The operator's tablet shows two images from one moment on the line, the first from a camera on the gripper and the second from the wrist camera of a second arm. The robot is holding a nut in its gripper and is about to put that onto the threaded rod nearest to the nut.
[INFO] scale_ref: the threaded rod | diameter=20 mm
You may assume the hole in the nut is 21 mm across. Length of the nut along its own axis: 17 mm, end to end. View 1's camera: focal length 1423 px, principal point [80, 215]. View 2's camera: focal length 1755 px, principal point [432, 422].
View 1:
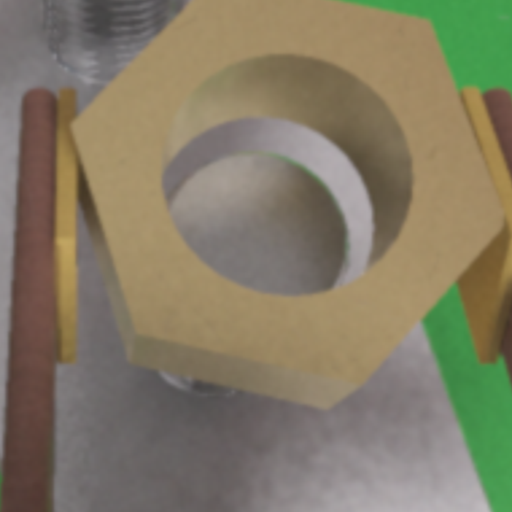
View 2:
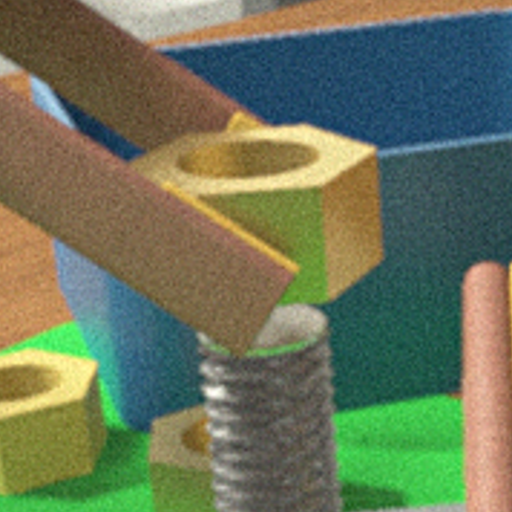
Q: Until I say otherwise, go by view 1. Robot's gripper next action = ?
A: It's lined up and straight, so push it straight on.
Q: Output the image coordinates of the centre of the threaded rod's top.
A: [254, 240]
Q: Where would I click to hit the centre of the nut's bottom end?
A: [261, 222]
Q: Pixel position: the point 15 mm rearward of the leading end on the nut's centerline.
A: [283, 178]
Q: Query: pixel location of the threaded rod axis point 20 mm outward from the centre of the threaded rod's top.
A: [282, 187]
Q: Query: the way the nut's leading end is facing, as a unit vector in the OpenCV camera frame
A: [0.00, 0.25, 0.97]
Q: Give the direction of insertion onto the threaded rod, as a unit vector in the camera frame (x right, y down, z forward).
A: [0.00, 0.25, 0.97]
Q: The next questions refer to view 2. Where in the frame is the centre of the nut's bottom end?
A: [258, 271]
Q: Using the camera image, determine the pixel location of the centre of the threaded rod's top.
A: [262, 323]
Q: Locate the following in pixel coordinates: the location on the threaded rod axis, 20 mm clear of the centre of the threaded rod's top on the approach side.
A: [251, 193]
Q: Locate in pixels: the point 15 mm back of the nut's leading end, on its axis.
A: [249, 172]
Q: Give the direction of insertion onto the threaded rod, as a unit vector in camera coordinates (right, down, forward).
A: [0.04, 0.91, 0.41]
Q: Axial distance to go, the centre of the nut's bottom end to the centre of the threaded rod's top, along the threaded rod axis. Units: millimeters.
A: 8.0 mm
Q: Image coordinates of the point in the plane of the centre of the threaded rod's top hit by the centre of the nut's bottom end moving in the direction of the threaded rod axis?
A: [262, 322]
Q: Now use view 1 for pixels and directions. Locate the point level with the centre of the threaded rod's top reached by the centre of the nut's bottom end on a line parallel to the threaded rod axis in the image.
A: [252, 241]
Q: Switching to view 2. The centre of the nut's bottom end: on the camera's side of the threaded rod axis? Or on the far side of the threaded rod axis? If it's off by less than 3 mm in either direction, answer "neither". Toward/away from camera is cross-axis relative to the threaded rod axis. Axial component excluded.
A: neither
